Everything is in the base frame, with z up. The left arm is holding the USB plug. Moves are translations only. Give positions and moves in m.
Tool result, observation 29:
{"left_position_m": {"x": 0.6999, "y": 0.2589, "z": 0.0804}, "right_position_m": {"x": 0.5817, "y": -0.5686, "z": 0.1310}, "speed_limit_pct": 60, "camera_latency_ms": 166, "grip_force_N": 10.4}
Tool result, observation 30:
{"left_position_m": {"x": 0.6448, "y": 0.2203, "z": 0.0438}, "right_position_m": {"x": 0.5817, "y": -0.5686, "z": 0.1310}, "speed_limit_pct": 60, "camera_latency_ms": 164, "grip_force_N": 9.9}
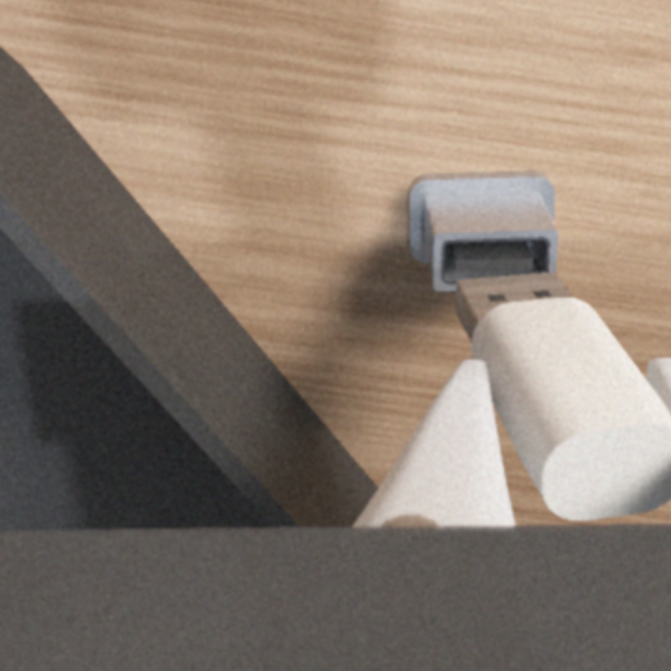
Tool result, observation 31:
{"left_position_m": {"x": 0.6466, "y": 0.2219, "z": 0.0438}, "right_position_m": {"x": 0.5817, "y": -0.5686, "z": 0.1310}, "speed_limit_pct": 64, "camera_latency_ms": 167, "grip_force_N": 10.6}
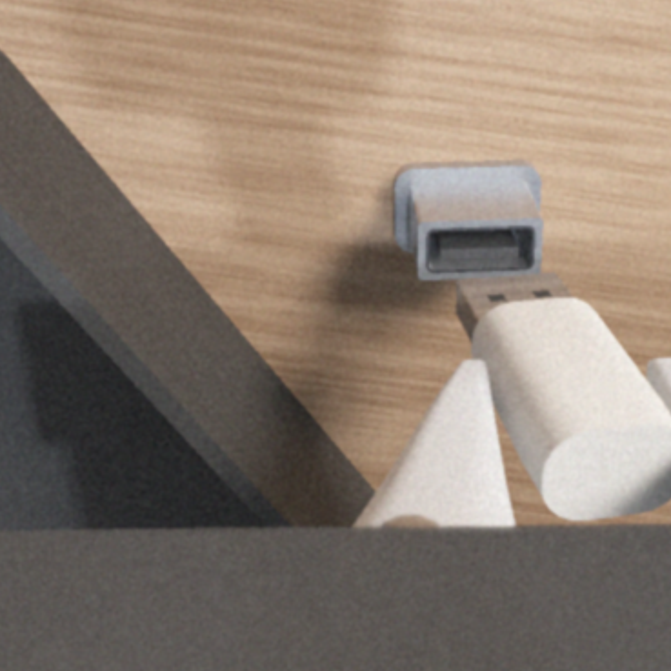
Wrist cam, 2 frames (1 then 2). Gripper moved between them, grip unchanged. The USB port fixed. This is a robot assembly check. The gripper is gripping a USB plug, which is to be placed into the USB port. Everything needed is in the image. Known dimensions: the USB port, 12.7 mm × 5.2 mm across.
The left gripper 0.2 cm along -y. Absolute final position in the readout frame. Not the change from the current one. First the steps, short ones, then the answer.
Now at {"x": 0.6466, "y": 0.2219, "z": 0.0438}
Move by {"x": 0.0000, "y": -0.0020, "z": 0.0000}
x: 0.6466 + 0.0000 = 0.6466
y: 0.2219 - 0.0020 = 0.2199
z: 0.0438 + 0.0000 = 0.0438
So: {"x": 0.6466, "y": 0.2199, "z": 0.0438}
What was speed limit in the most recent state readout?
64%
